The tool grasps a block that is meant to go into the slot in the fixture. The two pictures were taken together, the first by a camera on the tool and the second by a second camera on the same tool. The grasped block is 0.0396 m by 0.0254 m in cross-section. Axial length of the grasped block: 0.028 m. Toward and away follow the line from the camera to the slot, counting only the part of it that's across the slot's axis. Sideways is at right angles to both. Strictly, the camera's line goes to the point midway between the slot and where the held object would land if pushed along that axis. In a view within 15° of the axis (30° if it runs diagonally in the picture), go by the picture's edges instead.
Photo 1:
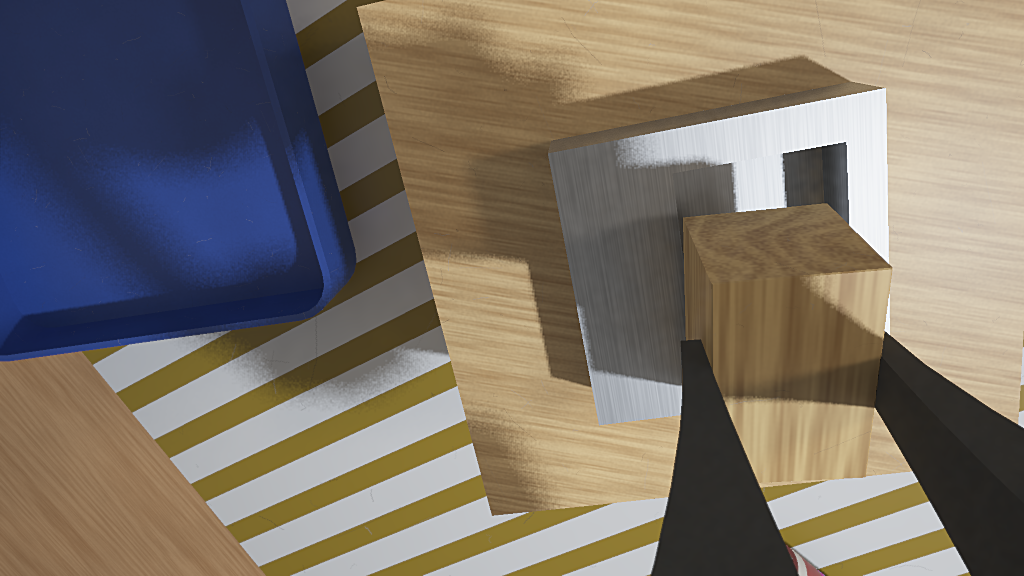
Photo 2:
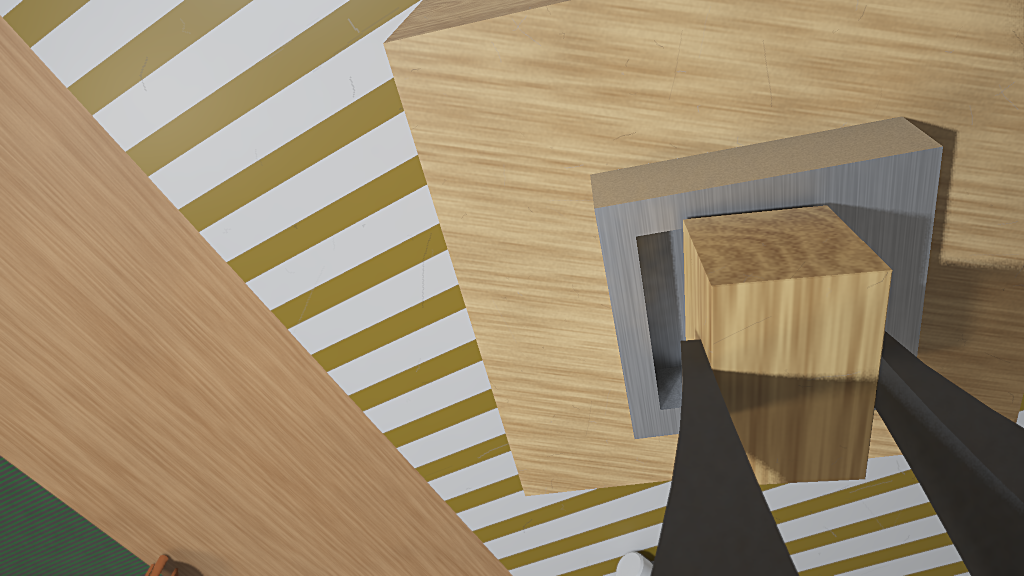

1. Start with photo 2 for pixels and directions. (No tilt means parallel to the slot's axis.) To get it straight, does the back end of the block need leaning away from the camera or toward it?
Away from the camera

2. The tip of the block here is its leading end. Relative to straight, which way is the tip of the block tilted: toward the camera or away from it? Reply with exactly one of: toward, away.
away

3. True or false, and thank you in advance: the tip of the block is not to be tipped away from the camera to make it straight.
True

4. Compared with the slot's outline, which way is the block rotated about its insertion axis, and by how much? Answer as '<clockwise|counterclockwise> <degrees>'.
clockwise 5

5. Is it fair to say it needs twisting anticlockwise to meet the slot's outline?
Yes

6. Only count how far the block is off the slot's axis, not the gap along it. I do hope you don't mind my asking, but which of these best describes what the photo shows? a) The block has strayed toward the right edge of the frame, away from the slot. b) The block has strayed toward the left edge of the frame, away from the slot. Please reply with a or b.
a

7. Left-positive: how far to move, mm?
5.4 mm

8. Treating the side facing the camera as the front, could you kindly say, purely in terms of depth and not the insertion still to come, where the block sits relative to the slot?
In front of it
